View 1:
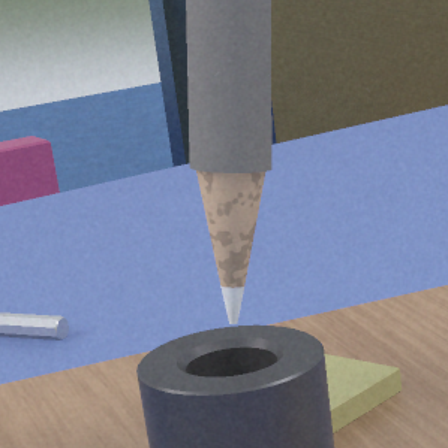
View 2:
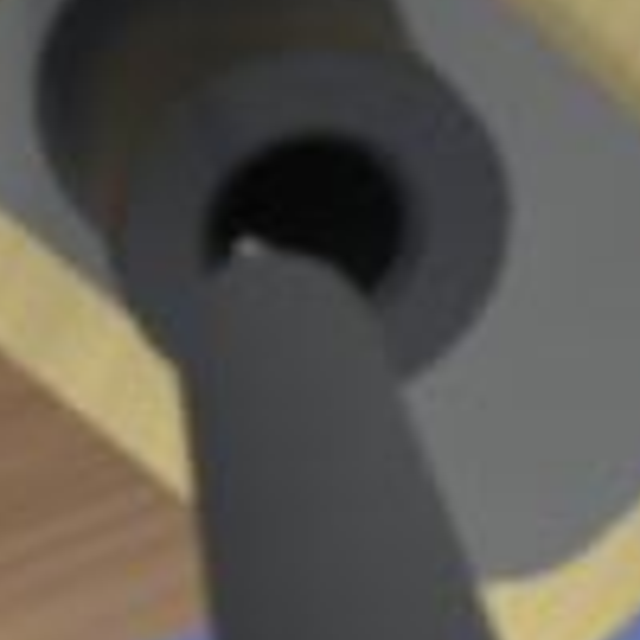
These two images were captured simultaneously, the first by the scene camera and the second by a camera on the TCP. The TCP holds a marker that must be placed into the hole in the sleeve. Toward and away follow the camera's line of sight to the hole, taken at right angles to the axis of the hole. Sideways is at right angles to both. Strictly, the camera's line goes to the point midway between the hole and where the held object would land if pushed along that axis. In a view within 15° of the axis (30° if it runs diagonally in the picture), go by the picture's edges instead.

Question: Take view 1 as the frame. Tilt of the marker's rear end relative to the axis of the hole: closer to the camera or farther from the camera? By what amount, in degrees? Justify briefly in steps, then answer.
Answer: If it were straight, the marker would be seen about 71° from end-on
It's seen about 77° from end-on
Its rear end leans 77 - 71 = 6° farther from the camera, so its leading end points closer to the camera
=> farther, 6°
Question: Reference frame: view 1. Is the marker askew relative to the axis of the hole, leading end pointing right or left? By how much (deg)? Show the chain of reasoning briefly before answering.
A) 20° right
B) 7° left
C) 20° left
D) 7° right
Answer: Leading end at (233, 323)
50 mm back along its center line: (229, 29)
If it were straight, that would be at (193, 33)
The difference has a component of 35.9 px right
At about 6.22 px/mm, that's 35.9 / 6.22 = 5.8 mm
Its rear end leans asin(5.8 / 50) = 7° that way, so its leading end points left
=> B
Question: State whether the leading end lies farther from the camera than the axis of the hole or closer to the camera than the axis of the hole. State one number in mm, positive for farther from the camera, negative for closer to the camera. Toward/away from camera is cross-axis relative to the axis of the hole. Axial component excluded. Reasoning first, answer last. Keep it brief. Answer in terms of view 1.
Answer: View 1: leading end at (233, 323), hole at (231, 356)
View 2: leading end at (248, 249), hole at (311, 235)
Let g be the gap along the axis, d the offset away from view 1's camera, and s the offset to the right in view 1
s ≈ 1.2 mm
In view 1 it looks 5.8 mm out along the axis: 0.94 g + 0.35 d = 5.8
In view 2 it looks -4.8 mm across the axis (right is positive): -0.91 d + 0.42 s = -4.8
Solving: g = 4.0 mm, d = 5.8 mm
=> 5.8
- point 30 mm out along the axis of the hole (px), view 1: (207, 187)
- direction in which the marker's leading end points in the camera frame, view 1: [-0.04, 0.96, 0.27]
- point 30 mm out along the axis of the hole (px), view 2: (403, 382)
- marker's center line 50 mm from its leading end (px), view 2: (302, 457)
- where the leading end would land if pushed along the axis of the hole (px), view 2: (238, 232)
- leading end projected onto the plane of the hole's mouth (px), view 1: (236, 344)
